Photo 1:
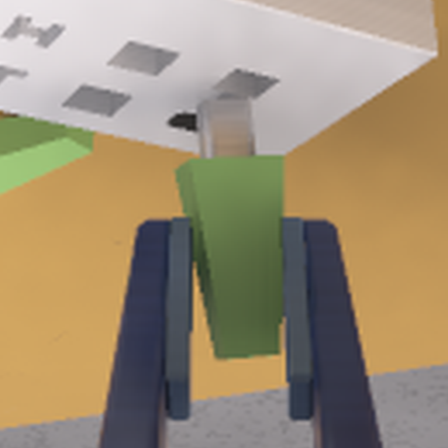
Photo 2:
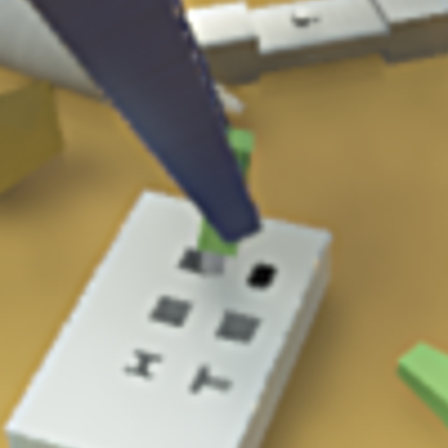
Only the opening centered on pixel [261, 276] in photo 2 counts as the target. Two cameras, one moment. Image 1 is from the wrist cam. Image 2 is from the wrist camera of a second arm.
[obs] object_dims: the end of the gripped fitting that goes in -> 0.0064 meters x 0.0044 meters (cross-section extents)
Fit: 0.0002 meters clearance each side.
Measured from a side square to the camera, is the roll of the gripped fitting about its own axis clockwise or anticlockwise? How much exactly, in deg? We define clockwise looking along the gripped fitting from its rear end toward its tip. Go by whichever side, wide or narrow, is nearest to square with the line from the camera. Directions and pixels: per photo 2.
Hard to tell from this view: somewhere between 26 degrees clockwise and 17 degrees anticlockwise. I'd look again from closer, or from another side.
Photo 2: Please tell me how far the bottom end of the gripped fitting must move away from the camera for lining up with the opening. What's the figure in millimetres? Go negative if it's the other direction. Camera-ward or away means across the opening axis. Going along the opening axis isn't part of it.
-2.2
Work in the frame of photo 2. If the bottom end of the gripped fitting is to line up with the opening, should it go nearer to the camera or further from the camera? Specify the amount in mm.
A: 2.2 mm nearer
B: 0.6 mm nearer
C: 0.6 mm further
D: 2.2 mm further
A
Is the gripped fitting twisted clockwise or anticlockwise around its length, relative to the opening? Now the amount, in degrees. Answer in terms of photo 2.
Hard to tell from this view: somewhere between 8 degrees anticlockwise and 39 degrees anticlockwise. A closer look or another angle would help.
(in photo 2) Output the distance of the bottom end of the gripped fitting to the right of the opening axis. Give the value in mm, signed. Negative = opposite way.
-9.2
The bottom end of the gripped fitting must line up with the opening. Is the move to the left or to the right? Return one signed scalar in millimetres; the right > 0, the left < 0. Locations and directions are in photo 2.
9.2
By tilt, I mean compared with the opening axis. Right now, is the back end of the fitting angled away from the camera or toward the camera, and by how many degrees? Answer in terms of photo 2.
Away from the camera, 7 degrees
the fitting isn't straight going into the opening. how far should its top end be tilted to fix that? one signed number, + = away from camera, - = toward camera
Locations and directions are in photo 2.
-7°
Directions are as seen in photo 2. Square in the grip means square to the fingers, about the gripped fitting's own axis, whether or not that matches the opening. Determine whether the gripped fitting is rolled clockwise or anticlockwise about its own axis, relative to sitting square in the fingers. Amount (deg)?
Can't tell exactly from this view: somewhere between 23 degrees clockwise and 8 degrees anticlockwise. I'd look again from closer, or from another side.
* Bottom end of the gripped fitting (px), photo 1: (222, 102)
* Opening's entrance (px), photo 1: (194, 123)
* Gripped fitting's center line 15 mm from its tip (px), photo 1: (235, 232)
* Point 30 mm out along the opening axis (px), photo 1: (193, 376)
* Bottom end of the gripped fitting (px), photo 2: (212, 264)
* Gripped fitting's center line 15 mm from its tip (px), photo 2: (227, 200)
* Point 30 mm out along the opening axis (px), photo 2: (260, 154)
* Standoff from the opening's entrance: 1.2 mm
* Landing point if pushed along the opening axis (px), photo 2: (212, 269)
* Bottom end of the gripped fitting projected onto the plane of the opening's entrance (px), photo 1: (222, 93)
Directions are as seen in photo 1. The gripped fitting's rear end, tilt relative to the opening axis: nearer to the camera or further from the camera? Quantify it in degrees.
13 degrees further
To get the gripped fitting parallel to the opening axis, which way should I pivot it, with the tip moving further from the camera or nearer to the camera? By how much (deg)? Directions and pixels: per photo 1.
13 degrees further
